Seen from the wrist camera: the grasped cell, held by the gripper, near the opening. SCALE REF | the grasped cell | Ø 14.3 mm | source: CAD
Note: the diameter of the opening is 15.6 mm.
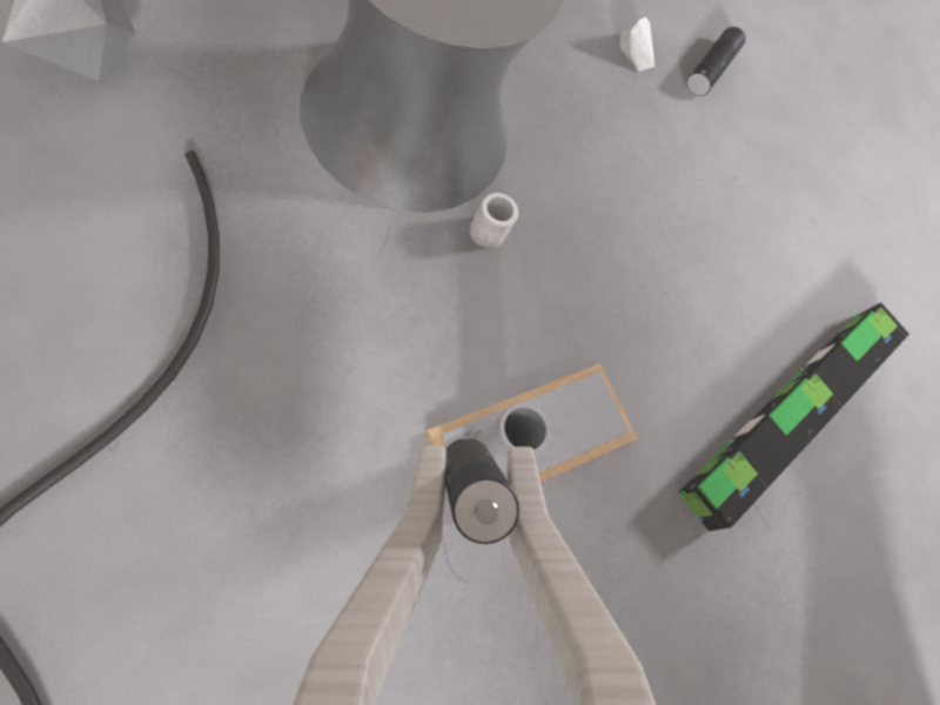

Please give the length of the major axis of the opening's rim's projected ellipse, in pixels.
45 px
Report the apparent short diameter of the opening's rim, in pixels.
40 px
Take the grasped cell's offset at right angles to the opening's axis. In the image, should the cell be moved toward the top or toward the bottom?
Top
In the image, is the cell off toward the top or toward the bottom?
Bottom
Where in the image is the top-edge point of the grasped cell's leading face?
[467, 437]
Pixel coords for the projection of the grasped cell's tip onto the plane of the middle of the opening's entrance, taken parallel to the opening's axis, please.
[439, 483]
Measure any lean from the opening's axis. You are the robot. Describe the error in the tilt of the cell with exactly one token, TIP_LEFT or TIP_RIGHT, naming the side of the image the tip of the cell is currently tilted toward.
TIP_RIGHT
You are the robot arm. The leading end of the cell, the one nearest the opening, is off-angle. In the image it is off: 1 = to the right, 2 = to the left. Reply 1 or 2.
1
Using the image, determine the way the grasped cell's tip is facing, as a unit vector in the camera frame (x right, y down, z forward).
[-0.09, -0.04, 1.00]
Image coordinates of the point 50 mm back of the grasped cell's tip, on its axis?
[486, 511]
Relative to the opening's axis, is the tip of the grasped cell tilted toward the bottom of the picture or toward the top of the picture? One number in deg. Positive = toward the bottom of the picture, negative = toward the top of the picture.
-23
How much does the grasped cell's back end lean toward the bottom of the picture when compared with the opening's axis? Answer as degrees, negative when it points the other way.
23
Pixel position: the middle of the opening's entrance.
[525, 429]
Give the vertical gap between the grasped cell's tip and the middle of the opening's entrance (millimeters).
35.1 mm
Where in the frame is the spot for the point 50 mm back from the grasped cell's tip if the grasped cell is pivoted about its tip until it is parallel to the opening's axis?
[526, 417]
